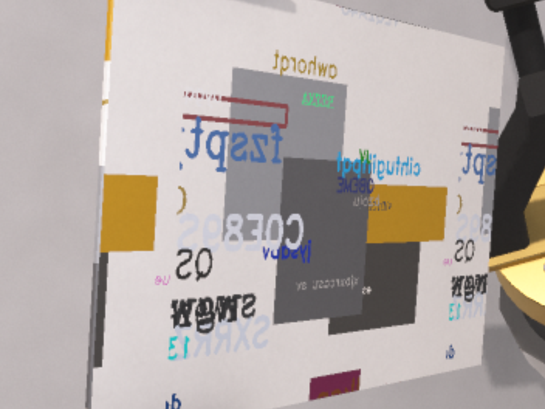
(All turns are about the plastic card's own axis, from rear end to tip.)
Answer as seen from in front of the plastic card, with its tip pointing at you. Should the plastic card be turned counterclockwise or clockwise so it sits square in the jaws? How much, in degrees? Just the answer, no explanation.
Clockwise, 4 degrees
